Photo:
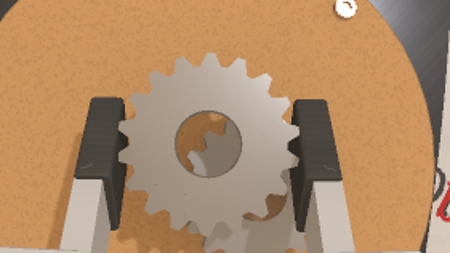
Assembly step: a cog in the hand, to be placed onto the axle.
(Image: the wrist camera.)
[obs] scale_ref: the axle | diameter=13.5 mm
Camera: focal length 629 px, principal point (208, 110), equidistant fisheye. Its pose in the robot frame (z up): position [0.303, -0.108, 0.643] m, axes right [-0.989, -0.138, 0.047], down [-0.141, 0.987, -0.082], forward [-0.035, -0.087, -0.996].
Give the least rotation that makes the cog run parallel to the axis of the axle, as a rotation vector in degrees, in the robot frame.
[2, -3, 0]

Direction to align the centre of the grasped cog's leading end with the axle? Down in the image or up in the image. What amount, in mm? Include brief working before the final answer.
Leading end at (208, 144), axle at (261, 194)
Gap along the axis ≈ 4.8 mm
Pushed straight on, it lands at (207, 145)
Its miss has a component of 50.0 px up in the image
Scale that way ≈ 4.1 px/mm
Offset = 50.0 / 4.1 = 12.2 mm
Answer: down, 12.2 mm

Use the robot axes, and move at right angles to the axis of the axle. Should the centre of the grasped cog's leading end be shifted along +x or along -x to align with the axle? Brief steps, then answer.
Move right ≈ 13.2 mm, along [-0.99, -0.14, 0.00]
Move down in the image ≈ 12.2 mm, along [-0.14, 0.99, 0.00]
x: 13.2 × -0.99 + 12.2 × -0.14 = -14.8 mm
Answer: -x

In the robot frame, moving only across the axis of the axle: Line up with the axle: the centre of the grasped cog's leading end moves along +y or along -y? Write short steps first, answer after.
Move right ≈ 13.2 mm, along [-0.99, -0.14, 0.00]
Move down in the image ≈ 12.2 mm, along [-0.14, 0.99, 0.00]
y: 13.2 × -0.14 + 12.2 × 0.99 = 10.2 mm
Answer: +y

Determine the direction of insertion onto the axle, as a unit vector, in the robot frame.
[0.00, 0.00, -1.00]

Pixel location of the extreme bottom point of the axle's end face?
(261, 214)

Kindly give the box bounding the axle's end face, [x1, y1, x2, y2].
[242, 175, 280, 214]

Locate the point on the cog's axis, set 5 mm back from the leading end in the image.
(208, 144)

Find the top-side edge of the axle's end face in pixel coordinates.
(261, 175)

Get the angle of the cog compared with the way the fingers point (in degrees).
44 degrees

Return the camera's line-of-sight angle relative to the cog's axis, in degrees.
0 degrees

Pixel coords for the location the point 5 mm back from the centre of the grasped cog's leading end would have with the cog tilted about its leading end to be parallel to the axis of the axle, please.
(209, 143)

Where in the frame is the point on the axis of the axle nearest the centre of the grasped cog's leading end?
(264, 195)
